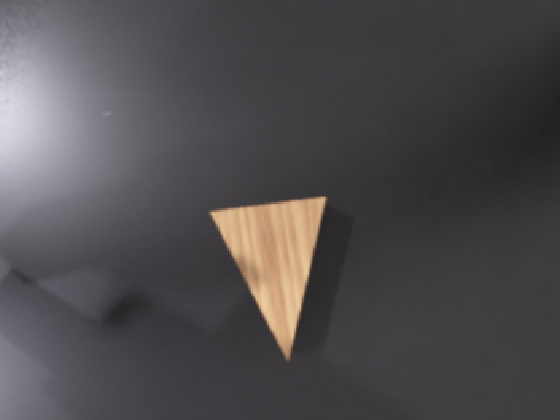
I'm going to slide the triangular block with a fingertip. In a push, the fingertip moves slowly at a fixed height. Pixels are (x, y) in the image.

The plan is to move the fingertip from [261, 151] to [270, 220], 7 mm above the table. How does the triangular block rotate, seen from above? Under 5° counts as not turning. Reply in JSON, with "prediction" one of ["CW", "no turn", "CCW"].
{"prediction": "no turn"}
